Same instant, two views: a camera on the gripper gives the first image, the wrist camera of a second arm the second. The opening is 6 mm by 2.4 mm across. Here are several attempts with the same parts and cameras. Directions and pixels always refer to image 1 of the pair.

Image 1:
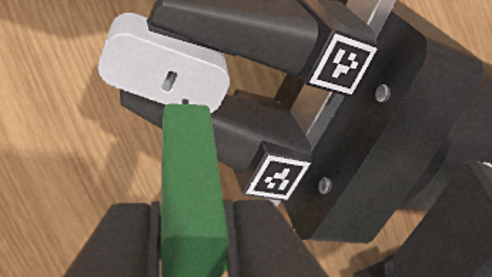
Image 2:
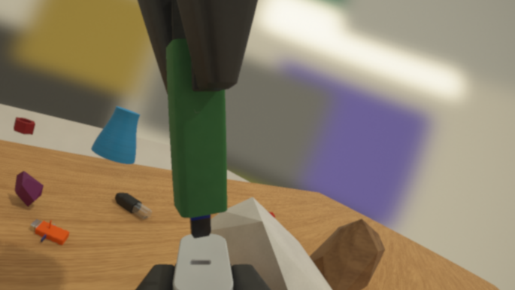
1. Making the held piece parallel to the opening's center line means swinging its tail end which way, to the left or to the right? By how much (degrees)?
1° left

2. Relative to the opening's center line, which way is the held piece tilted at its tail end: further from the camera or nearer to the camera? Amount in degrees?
2° further

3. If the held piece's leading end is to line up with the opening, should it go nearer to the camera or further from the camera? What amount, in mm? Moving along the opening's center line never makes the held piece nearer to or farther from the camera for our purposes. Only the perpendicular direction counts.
1.1 mm nearer

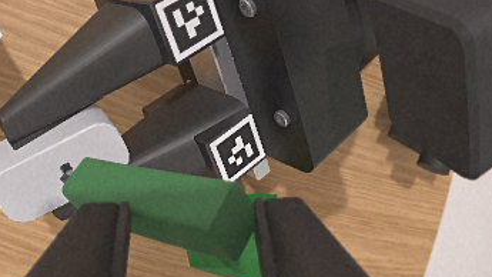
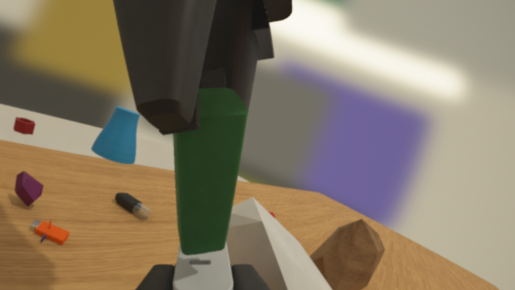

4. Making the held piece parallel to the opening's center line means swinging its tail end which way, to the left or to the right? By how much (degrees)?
28° left

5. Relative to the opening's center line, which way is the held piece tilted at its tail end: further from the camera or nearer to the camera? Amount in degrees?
5° nearer

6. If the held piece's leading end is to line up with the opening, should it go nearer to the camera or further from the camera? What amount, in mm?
0.1 mm nearer

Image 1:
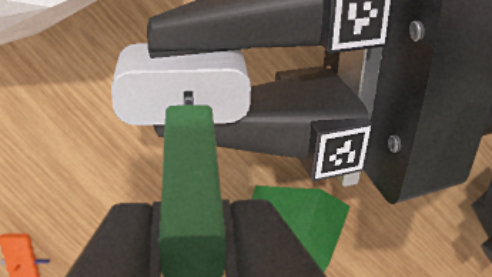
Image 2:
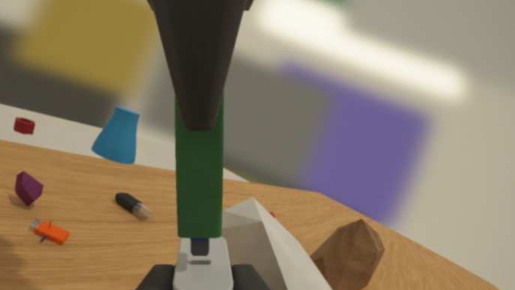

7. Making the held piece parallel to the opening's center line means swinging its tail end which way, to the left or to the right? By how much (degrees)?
0°

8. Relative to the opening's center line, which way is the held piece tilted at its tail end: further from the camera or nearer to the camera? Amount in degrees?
0°

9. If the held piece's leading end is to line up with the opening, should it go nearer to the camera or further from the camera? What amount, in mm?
0.0 mm
